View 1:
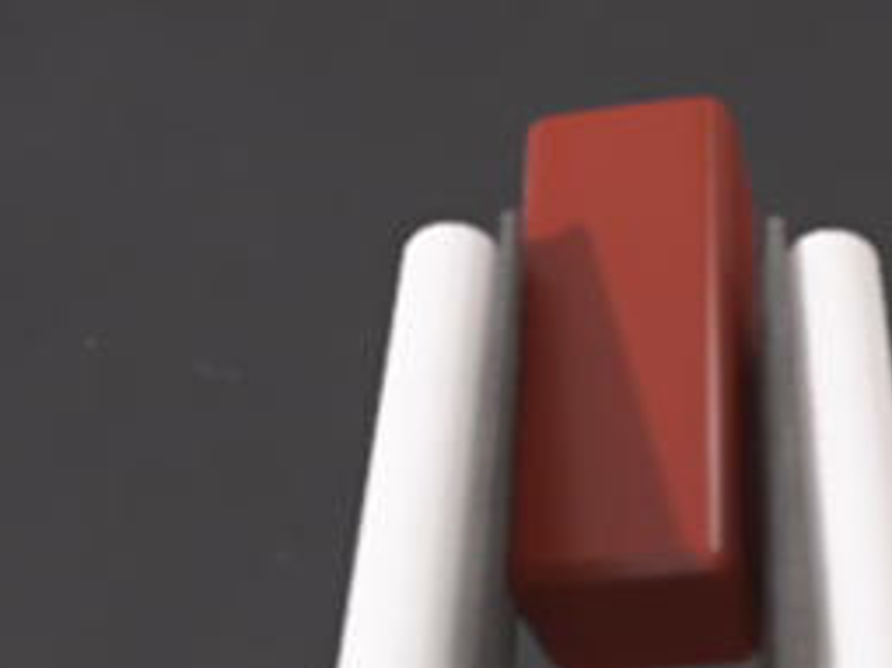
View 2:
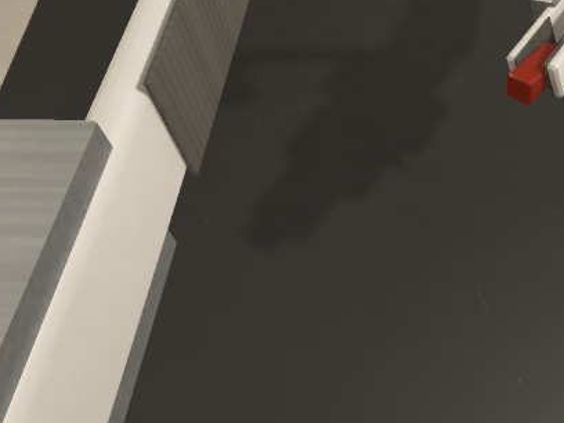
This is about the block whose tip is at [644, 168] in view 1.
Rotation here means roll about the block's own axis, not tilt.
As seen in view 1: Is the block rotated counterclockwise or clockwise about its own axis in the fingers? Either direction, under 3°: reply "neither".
Counterclockwise

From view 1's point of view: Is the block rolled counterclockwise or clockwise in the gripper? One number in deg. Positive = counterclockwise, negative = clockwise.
12

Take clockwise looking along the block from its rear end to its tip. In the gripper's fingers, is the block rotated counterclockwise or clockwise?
Counterclockwise

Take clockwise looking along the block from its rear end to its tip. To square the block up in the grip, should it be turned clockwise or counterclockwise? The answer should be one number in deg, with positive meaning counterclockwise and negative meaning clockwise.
-12
